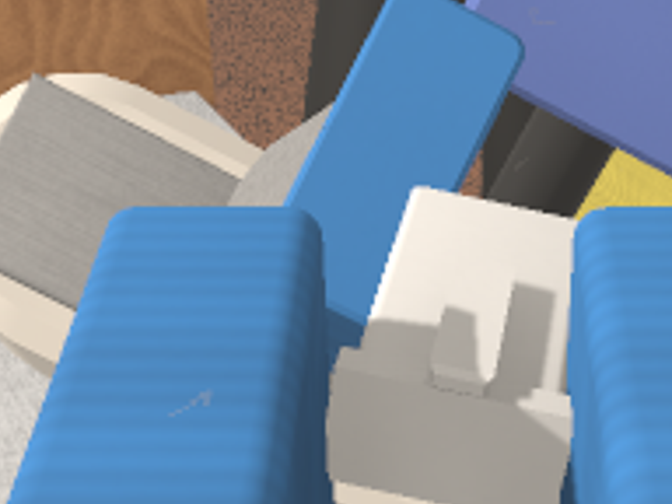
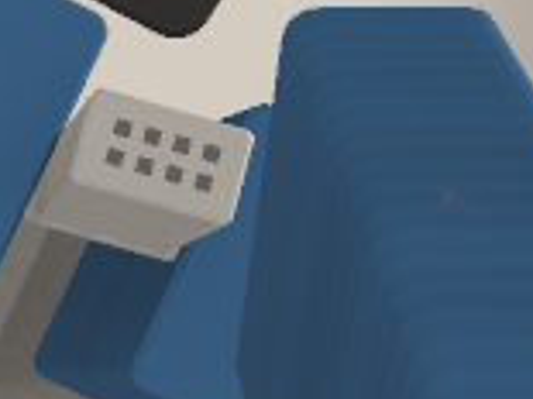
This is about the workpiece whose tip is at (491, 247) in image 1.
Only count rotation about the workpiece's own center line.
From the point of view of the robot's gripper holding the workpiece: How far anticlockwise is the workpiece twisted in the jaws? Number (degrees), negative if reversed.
-10

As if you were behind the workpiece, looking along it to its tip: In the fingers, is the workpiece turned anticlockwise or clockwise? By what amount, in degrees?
clockwise, 10°

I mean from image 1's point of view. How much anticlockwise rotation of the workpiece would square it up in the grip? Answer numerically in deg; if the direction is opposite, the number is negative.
+10
